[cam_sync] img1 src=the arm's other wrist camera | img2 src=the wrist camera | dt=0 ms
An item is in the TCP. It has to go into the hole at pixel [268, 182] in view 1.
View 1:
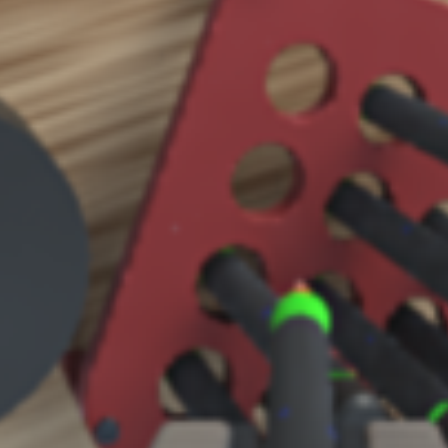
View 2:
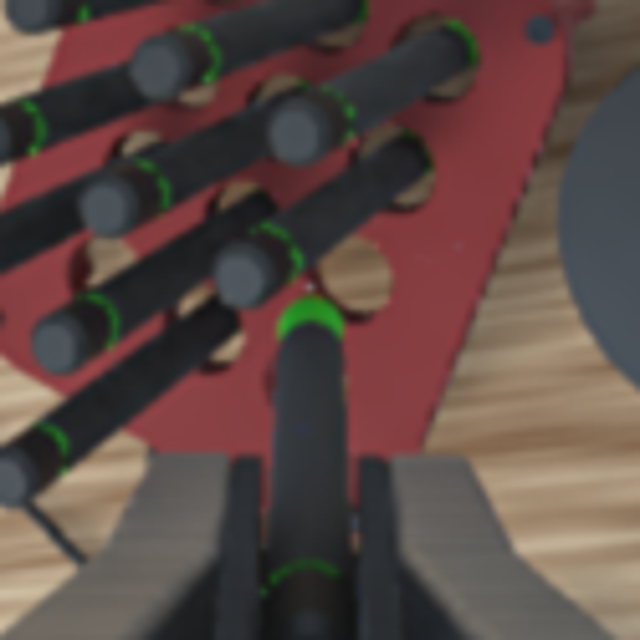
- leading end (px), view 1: (300, 285)
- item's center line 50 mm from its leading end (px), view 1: (299, 434)
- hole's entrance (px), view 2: (348, 279)
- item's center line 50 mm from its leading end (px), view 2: (310, 457)
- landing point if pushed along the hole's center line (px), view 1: (241, 229)
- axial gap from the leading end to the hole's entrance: 29.0 mm
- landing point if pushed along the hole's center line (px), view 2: (380, 231)

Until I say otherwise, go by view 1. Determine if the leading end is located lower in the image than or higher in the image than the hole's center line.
lower

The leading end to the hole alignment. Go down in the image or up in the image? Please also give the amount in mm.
up, 7.1 mm
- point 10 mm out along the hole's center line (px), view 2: (325, 299)
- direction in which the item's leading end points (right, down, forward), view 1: [0.02, -0.01, 1.00]
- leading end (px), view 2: (311, 288)
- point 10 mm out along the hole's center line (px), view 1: (287, 198)

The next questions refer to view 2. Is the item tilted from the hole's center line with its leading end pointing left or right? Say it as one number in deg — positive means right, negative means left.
-19
